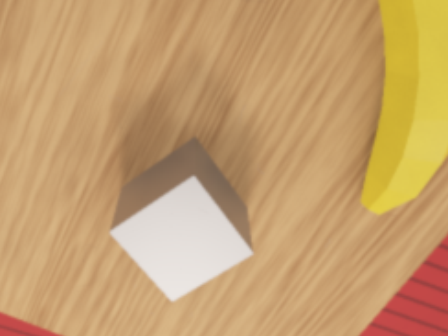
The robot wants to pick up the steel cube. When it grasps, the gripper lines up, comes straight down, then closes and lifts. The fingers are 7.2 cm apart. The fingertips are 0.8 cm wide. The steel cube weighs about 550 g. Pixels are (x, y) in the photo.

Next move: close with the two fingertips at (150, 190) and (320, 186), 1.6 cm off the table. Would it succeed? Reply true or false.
false
